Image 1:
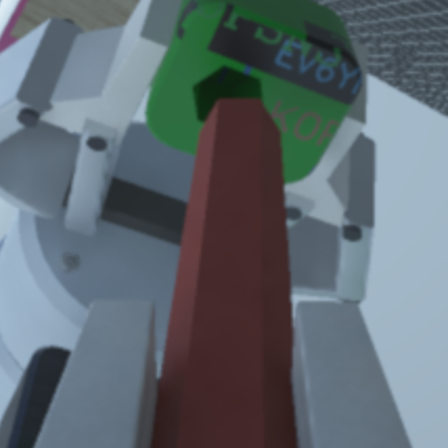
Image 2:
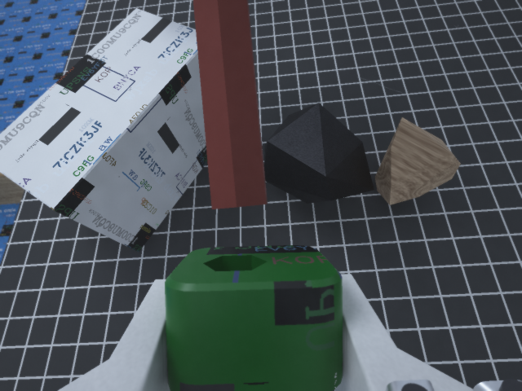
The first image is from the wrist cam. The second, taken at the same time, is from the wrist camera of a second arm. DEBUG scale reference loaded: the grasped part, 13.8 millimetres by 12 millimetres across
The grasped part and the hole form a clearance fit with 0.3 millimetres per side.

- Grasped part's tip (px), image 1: (240, 131)
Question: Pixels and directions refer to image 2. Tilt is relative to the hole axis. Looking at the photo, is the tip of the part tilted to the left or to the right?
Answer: To the right.
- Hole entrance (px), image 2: (235, 262)
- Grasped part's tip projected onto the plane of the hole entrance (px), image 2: (242, 260)
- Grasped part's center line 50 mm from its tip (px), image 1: (230, 328)
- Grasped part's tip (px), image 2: (241, 206)
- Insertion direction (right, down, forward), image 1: [0.00, -0.45, 0.89]
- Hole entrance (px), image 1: (228, 100)
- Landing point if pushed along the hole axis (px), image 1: (239, 96)
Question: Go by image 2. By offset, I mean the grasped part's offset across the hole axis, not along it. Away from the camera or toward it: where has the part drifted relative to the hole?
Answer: Away from it
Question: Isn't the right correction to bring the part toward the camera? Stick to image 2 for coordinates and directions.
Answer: Yes
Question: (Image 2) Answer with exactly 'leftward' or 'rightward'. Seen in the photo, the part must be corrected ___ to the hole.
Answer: leftward
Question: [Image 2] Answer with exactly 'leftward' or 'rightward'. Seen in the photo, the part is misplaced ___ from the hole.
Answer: rightward
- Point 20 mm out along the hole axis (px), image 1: (229, 159)
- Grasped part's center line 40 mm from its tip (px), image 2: (225, 36)
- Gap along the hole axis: 12.6 mm
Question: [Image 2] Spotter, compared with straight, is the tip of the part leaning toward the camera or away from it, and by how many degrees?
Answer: Toward the camera, 4°
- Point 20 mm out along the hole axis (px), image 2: (233, 174)
